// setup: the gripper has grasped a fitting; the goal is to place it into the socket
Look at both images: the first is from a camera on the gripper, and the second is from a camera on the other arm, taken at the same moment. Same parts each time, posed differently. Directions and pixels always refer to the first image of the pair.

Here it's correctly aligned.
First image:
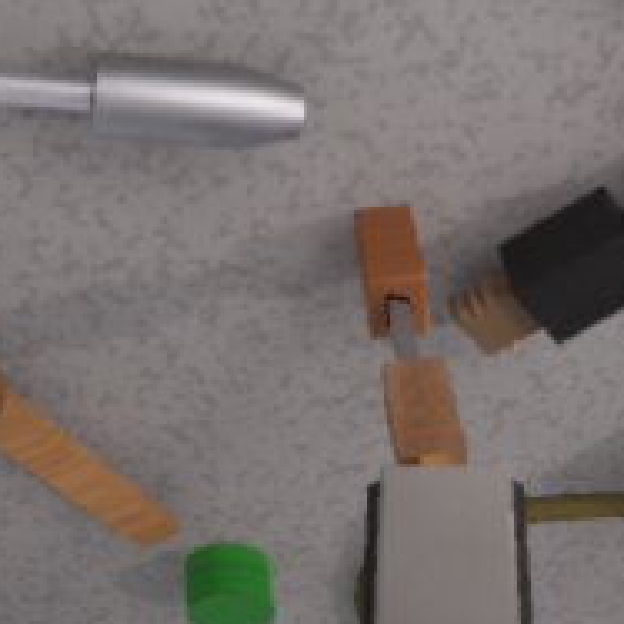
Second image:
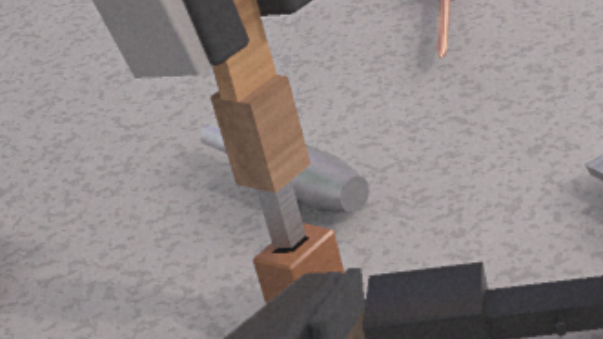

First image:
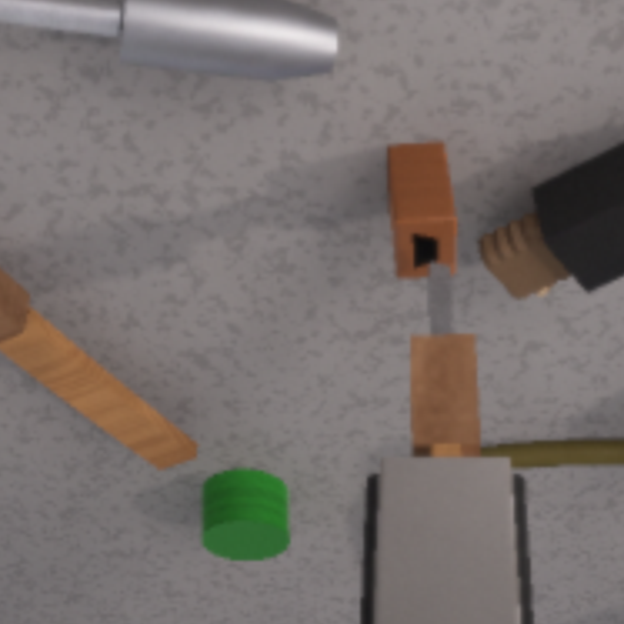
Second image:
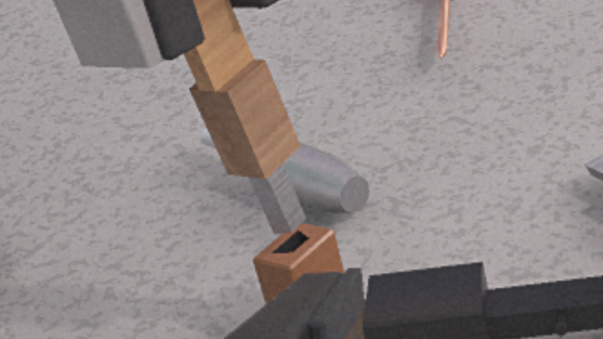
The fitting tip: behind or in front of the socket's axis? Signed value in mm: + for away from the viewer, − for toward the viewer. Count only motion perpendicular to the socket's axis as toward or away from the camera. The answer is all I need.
0.4
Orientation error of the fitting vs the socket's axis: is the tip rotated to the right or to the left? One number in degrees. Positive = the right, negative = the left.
5

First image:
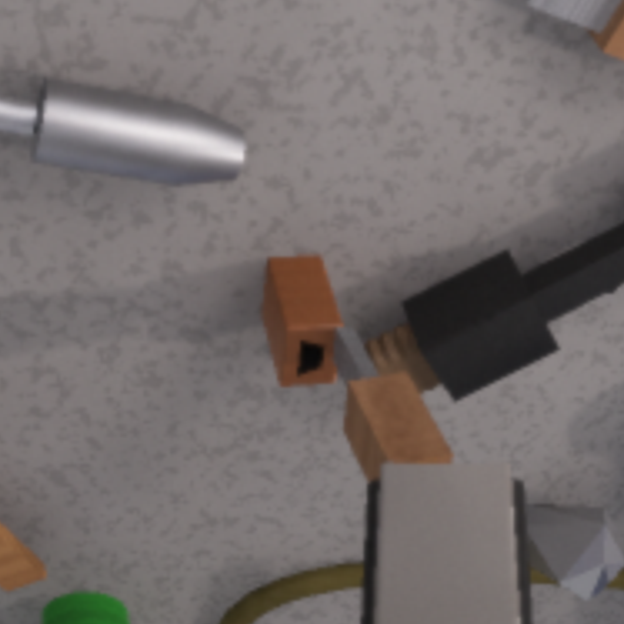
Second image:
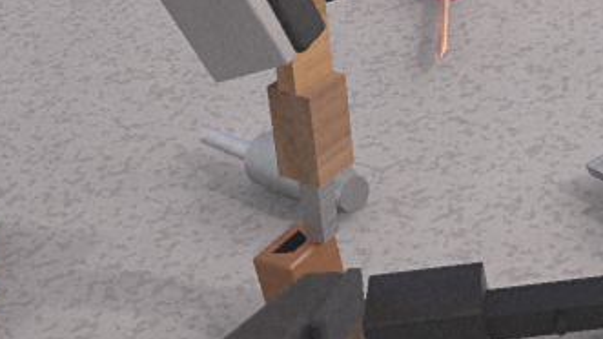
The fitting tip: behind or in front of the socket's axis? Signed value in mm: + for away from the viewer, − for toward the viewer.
-1.8
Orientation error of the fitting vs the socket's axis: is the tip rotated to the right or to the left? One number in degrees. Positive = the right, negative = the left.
-7
